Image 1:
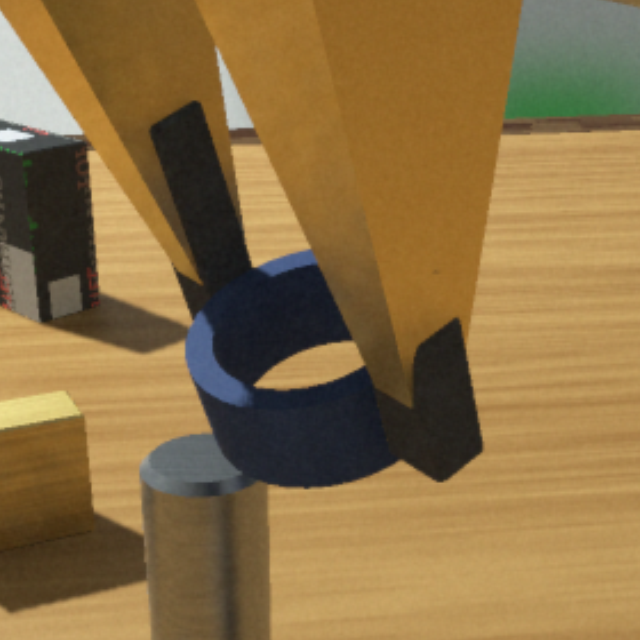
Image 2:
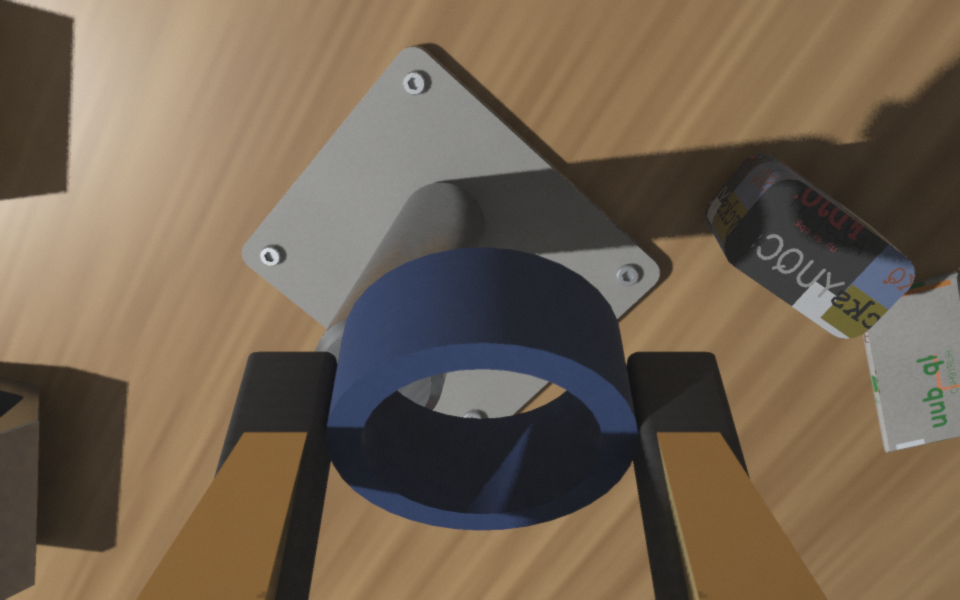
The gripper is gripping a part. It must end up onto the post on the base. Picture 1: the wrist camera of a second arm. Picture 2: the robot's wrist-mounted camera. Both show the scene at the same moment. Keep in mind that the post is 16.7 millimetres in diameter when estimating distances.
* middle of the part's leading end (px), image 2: (481, 351)
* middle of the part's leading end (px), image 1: (330, 402)
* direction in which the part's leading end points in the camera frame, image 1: [0.24, 0.71, 0.66]
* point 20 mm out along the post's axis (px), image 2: (333, 476)
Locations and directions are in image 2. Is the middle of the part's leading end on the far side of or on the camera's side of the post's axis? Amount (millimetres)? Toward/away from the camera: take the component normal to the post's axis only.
13.4 mm to the camera's side
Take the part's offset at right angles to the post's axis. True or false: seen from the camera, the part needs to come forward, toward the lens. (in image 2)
False
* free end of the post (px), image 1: (203, 457)
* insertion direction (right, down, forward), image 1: [0.01, 0.90, 0.44]
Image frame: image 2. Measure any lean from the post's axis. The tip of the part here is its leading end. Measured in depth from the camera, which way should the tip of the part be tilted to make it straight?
Away from the camera
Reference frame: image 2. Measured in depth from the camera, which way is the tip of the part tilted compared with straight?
Toward the camera
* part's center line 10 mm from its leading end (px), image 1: (312, 339)
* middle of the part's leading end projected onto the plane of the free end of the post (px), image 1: (330, 474)
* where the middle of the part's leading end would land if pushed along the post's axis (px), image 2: (489, 313)
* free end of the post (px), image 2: (375, 380)
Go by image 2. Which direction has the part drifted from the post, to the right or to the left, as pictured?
It has drifted to the right.
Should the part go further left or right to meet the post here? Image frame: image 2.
left
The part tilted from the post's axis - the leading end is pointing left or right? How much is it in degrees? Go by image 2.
10.6 degrees left
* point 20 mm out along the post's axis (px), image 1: (196, 310)
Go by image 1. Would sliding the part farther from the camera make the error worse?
No
